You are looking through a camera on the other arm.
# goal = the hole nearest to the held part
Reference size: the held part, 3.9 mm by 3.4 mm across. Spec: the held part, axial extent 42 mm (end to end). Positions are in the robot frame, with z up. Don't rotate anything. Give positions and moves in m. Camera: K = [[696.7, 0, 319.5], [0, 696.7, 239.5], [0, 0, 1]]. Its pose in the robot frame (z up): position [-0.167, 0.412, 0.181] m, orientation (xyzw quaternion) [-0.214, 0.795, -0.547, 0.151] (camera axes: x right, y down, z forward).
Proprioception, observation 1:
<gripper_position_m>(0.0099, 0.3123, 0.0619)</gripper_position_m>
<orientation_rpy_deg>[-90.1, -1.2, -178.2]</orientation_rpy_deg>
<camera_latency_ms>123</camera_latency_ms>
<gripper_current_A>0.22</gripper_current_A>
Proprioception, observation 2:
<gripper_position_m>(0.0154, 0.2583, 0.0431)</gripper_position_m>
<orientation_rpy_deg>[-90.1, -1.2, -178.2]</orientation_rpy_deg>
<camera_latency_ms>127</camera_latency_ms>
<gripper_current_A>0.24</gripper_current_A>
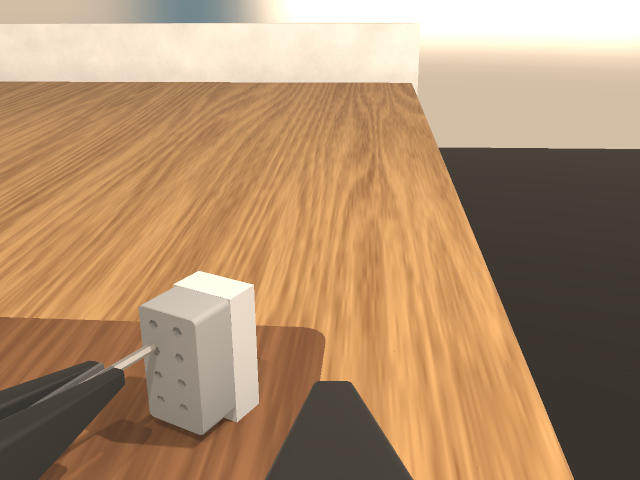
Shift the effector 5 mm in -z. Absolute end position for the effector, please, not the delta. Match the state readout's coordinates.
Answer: (0.0154, 0.2583, 0.0381)
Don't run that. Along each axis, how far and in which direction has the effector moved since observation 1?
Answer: (0.0055, -0.0540, -0.0188)
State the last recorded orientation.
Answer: [-90.1, -1.2, -178.2]
